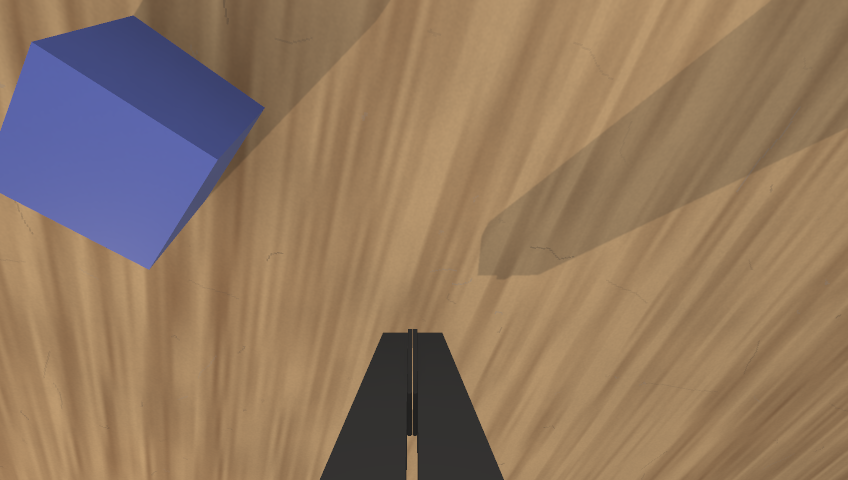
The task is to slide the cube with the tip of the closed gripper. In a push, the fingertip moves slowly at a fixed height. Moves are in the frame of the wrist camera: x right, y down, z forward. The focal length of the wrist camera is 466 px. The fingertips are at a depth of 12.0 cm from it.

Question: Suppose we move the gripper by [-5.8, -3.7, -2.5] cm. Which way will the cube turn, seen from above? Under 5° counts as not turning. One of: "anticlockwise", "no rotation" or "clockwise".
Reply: clockwise
